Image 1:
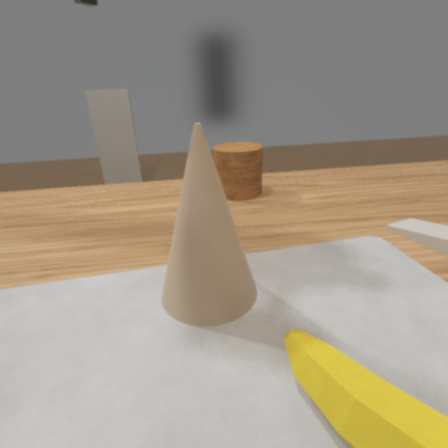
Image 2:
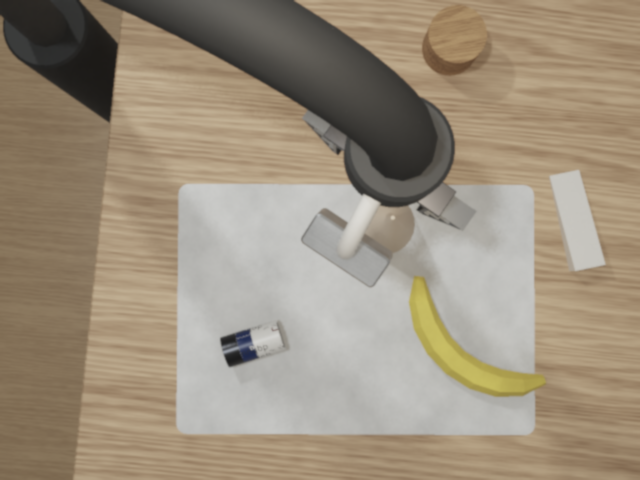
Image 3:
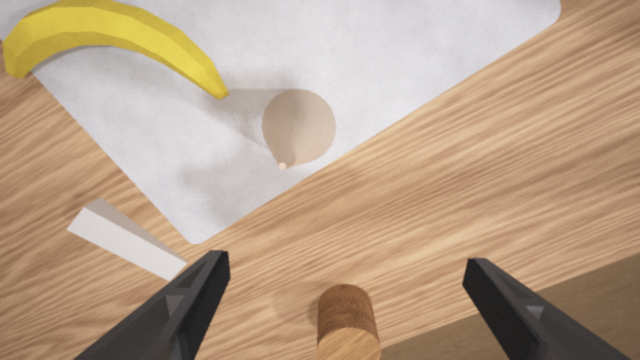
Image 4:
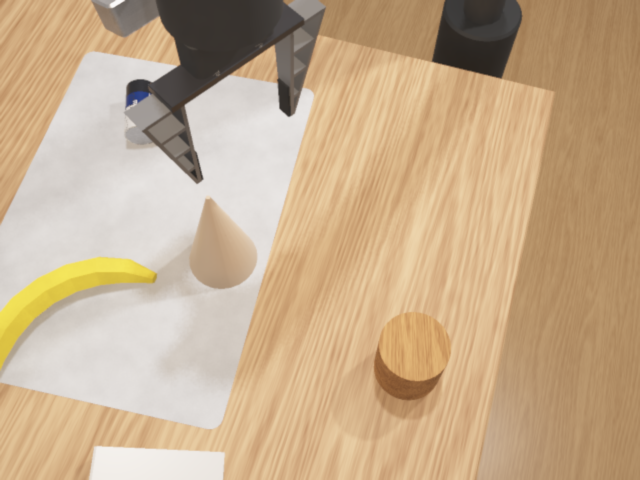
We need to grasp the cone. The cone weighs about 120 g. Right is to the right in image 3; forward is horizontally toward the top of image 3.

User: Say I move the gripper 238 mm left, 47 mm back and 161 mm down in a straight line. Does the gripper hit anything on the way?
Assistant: No
